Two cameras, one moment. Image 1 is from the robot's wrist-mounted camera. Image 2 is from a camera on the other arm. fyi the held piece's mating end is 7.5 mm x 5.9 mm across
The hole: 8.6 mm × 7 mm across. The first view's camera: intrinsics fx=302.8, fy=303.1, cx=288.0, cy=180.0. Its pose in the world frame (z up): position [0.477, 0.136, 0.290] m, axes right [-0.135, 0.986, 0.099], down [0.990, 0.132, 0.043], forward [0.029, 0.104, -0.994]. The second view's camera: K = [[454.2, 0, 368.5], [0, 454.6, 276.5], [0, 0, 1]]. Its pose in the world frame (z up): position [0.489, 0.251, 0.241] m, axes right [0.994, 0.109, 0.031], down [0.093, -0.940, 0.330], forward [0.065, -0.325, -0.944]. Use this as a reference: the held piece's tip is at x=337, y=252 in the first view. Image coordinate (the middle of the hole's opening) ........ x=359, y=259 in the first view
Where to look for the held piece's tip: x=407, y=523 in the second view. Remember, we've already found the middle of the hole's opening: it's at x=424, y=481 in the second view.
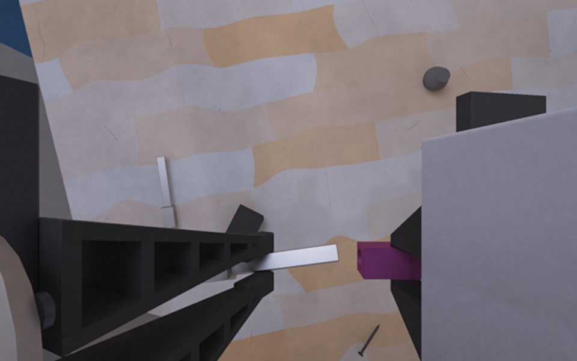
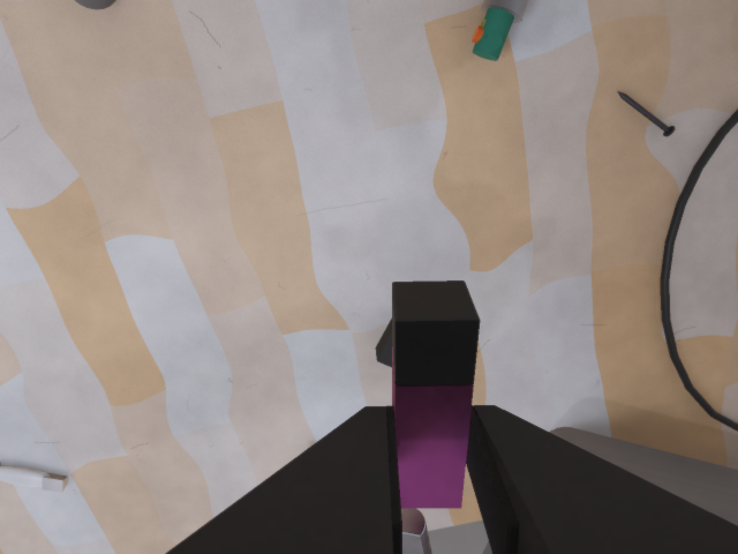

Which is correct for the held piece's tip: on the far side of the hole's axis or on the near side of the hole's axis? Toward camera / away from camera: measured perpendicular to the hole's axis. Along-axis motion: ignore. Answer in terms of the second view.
Near side
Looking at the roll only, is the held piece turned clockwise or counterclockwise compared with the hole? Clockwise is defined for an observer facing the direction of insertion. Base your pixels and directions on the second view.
Counterclockwise
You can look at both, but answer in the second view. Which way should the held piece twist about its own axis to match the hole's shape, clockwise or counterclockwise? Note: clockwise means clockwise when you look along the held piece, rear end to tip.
Clockwise
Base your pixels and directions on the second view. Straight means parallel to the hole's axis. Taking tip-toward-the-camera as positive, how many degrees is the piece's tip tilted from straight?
5 degrees
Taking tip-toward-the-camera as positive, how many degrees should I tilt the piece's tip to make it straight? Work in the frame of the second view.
-5 degrees
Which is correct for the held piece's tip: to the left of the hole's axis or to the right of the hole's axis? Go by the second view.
Left
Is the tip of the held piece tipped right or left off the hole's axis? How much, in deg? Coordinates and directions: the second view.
8° left
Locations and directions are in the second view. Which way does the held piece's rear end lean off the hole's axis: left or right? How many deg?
8° right
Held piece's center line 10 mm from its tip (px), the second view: x=413, y=549
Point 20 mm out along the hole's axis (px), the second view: x=421, y=544
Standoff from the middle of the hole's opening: 9.6 mm
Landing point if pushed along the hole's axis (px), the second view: x=408, y=491
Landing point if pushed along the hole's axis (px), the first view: x=360, y=252
